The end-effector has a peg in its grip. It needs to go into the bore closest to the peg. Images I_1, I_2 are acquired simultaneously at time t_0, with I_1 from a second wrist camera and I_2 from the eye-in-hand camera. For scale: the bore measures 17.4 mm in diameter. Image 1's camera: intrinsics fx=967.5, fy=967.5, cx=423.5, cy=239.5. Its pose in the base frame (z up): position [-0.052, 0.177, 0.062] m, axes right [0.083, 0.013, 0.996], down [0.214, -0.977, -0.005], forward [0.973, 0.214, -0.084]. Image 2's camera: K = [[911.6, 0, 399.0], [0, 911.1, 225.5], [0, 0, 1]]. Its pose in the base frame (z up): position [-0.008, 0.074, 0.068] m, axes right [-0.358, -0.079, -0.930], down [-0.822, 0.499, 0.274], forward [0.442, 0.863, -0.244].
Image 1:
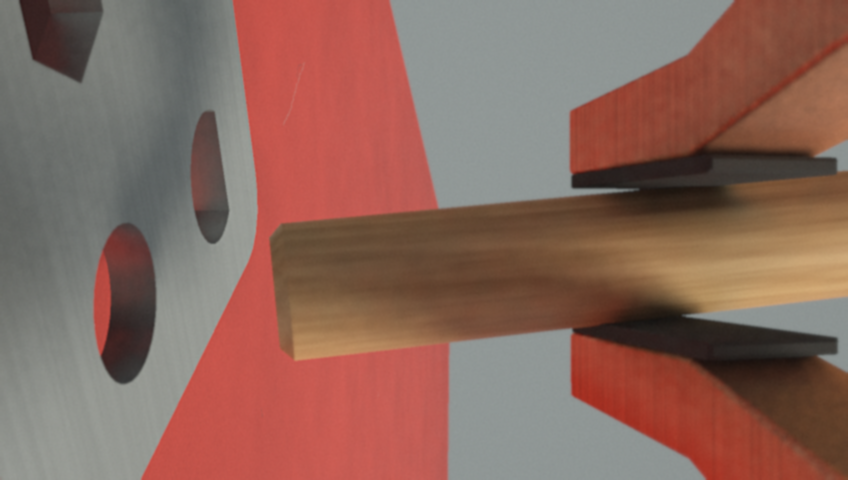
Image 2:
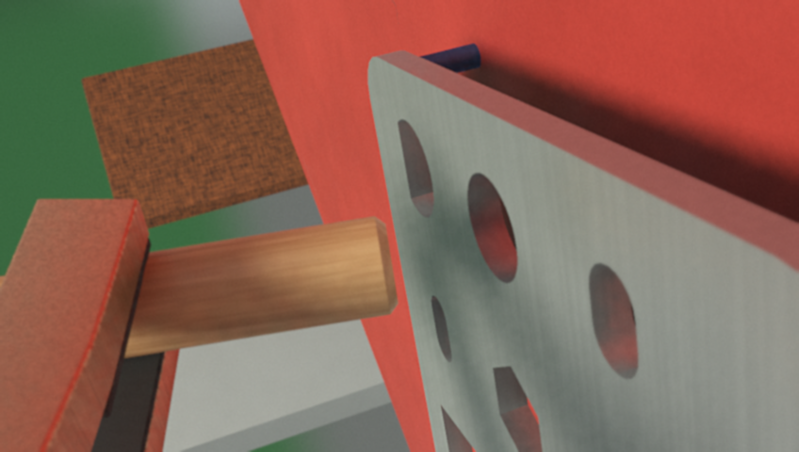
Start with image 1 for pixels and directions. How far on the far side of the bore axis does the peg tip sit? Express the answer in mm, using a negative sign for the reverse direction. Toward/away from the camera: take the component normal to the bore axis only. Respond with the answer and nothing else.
-0.2
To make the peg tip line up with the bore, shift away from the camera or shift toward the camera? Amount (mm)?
Away, 0.2 mm
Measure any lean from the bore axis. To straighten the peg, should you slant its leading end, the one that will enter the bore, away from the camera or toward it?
away
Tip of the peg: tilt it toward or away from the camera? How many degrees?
Away, 14°
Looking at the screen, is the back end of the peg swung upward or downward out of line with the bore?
upward
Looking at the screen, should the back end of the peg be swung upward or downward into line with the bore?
downward
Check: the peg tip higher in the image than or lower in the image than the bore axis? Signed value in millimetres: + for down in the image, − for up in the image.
-1.1
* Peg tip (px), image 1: [274, 293]
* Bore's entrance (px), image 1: [127, 303]
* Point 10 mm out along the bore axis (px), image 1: [218, 303]
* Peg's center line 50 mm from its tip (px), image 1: [715, 246]
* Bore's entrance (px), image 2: [491, 228]
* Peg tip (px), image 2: [391, 263]
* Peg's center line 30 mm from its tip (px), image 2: [189, 296]
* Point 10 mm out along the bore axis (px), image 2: [430, 246]
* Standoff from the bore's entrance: 16.1 mm
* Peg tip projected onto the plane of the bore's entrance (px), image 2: [491, 233]
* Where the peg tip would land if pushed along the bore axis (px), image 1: [127, 293]
